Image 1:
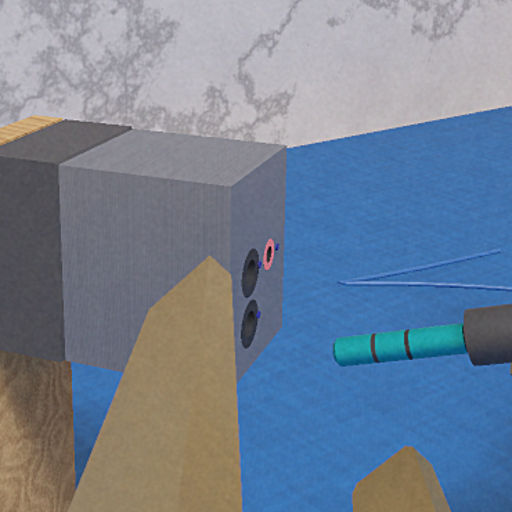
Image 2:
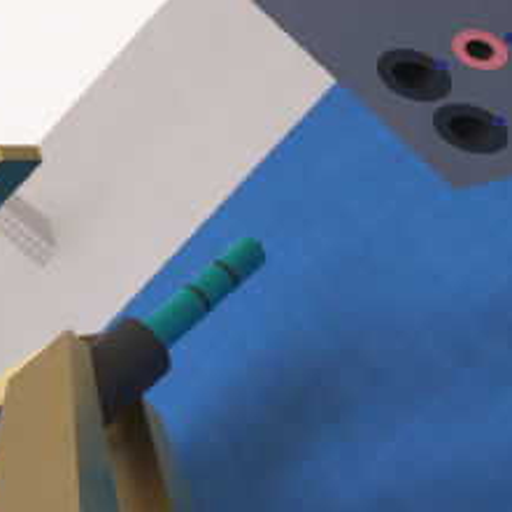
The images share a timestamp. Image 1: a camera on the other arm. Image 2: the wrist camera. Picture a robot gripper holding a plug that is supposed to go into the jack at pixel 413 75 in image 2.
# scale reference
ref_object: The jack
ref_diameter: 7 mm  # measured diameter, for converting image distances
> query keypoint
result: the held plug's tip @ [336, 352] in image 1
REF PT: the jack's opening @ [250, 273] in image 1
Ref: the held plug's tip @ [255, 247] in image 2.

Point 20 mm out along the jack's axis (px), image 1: [325, 284]
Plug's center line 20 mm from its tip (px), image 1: [424, 342]
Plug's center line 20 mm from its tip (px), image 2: [183, 310]
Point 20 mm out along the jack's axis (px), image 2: [366, 162]
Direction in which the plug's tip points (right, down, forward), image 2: [0.74, -0.52, 0.43]
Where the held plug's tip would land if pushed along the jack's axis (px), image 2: [325, 127]
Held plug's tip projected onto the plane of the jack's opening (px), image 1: [209, 329]

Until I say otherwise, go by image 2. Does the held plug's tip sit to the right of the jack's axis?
No

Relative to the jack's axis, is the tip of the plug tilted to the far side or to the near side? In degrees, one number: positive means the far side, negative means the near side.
9

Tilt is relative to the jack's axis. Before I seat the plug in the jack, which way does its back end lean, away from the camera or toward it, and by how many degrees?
Toward the camera, by 9 degrees.

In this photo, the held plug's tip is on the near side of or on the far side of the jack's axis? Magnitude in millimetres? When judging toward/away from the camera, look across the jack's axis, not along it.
Far side, 26.1 mm

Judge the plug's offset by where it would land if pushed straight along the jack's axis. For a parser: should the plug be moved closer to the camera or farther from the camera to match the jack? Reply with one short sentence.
It should be moved closer to the camera.

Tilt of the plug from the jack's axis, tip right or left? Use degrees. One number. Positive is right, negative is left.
15

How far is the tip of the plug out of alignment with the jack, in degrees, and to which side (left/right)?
15 degrees, right

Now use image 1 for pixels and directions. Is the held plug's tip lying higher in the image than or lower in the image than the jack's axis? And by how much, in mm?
Lower, 15.1 mm

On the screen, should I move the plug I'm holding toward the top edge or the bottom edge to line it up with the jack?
top
